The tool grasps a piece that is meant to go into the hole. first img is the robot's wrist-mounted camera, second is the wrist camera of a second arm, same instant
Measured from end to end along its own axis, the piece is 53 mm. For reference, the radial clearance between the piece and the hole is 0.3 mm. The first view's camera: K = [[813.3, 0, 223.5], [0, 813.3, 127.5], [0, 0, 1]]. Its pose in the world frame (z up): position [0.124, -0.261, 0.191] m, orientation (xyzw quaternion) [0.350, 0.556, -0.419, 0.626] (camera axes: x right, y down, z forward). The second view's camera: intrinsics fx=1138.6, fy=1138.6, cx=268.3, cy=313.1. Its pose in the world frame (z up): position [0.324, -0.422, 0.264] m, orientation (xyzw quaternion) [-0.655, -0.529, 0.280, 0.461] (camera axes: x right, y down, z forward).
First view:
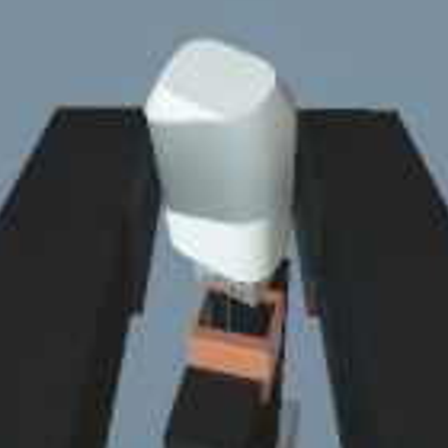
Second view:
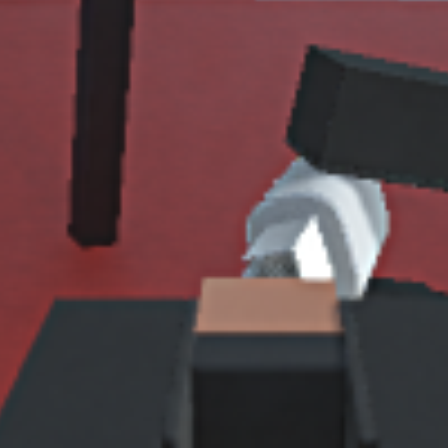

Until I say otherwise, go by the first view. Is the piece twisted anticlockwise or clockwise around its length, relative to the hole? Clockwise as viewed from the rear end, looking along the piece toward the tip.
clockwise
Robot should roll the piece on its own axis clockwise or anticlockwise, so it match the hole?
anticlockwise
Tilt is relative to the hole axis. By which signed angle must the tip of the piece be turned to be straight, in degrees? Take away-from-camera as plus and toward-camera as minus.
-12.1°
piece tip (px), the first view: [234, 277]
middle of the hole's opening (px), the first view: [236, 314]
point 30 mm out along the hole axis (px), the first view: [236, 200]
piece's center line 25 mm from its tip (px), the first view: [228, 200]
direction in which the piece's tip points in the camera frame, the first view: [0.05, 0.60, 0.80]
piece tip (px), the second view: [280, 297]
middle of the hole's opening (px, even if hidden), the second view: [268, 338]
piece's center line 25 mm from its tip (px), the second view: [315, 239]
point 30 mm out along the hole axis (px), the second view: [268, 253]
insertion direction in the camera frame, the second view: [0.00, 0.37, -0.93]
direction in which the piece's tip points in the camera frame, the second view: [-0.21, 0.35, -0.91]
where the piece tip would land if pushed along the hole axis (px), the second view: [281, 337]
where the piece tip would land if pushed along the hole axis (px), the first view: [234, 320]
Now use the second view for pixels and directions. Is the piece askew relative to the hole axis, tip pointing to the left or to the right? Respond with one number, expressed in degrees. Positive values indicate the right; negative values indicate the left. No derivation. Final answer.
-12.2
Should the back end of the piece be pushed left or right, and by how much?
Left, 12.2°
